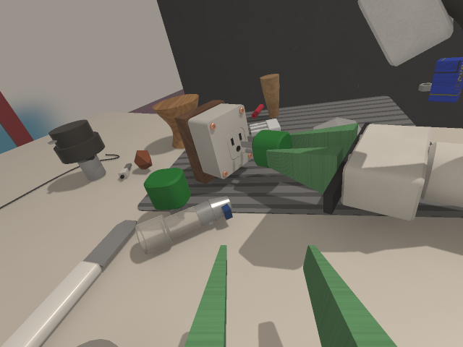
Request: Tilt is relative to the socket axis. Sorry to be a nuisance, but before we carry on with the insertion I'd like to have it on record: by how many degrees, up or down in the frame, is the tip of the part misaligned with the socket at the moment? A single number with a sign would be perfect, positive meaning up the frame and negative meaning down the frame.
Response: -3°
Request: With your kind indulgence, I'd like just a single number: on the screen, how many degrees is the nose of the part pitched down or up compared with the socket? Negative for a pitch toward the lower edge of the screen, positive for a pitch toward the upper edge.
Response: -3°
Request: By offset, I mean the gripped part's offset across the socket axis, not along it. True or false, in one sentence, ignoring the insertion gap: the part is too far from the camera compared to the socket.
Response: True, it is too far from the camera.
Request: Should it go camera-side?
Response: Yes.
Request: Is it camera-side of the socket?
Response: No.
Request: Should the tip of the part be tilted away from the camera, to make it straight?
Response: Yes
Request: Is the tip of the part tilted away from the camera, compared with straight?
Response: No
